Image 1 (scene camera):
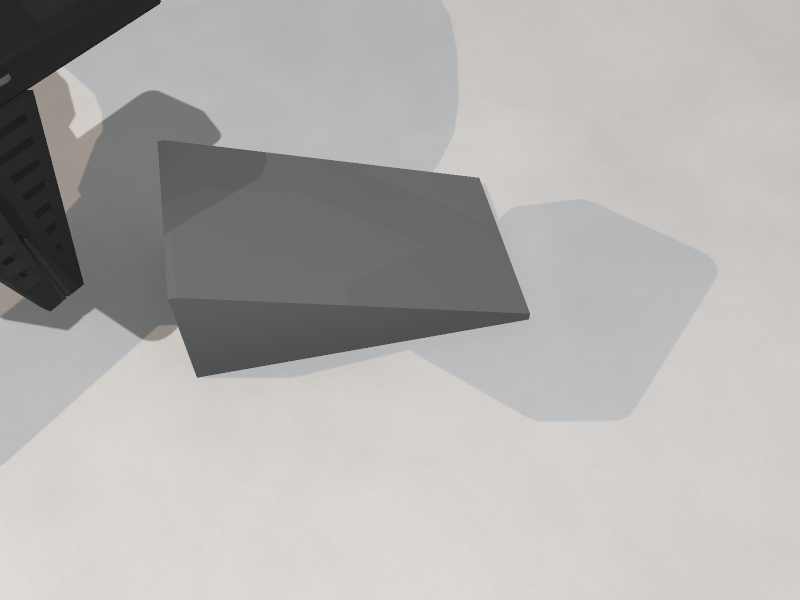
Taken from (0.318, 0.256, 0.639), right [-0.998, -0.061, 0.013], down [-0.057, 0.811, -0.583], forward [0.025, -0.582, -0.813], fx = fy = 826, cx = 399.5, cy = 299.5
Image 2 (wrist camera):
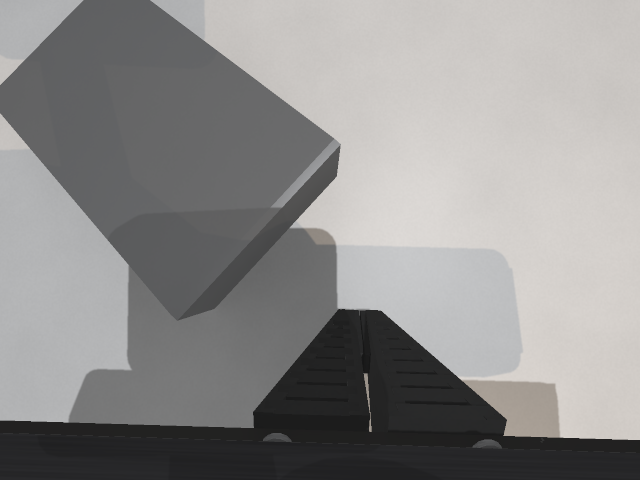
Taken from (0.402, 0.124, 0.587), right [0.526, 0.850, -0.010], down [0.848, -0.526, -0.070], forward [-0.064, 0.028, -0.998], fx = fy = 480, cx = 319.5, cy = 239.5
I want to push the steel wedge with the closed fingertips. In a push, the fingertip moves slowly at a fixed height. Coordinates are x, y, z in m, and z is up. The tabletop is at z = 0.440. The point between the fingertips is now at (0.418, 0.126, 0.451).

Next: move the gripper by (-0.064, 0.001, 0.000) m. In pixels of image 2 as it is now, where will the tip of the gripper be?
(245, 128)

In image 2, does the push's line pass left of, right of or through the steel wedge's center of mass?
Right of it

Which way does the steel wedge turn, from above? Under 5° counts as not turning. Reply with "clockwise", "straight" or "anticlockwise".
anticlockwise

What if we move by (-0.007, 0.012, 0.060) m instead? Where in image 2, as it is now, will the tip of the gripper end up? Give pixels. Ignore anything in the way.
(430, 277)

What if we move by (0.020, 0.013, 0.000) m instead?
(436, 357)
